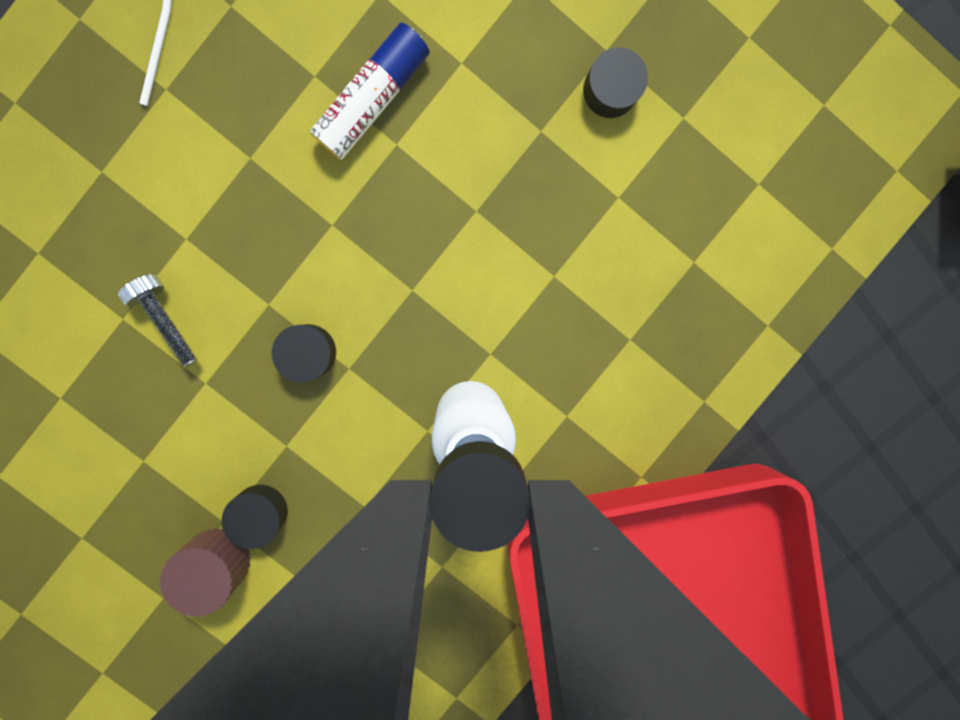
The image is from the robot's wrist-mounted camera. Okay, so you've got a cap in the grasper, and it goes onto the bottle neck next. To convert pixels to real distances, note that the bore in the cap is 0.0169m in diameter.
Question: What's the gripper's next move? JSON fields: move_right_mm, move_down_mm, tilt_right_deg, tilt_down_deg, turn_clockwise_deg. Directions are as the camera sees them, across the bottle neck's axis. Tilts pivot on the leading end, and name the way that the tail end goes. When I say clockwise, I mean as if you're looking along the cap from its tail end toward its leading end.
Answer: {"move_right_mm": 0.0, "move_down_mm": 0.1, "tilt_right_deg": 2, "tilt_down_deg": 0, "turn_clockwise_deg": 0}
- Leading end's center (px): (479, 486)
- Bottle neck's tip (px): (476, 457)
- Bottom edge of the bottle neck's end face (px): (476, 487)
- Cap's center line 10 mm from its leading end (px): (479, 499)
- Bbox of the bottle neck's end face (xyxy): [445, 427, 506, 487]
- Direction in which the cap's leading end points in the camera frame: [0.00, -0.08, 1.00]
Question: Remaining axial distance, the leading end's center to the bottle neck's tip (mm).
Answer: Hard to tell from nearly end-on: probably 18 to 36 mm. A look from the side would help.
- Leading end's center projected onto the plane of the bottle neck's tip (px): (476, 457)
